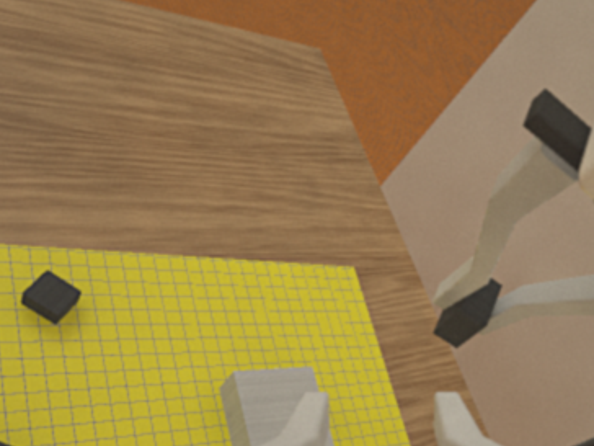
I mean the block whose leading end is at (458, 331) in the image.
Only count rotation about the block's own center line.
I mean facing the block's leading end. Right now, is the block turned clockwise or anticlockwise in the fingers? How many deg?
anticlockwise, 6 deg
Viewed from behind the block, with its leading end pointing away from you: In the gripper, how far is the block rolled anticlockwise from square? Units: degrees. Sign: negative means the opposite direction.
-6
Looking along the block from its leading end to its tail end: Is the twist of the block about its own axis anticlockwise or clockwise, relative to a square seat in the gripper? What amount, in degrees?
anticlockwise, 6 deg
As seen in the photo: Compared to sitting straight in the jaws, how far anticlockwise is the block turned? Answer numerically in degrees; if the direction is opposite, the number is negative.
+6
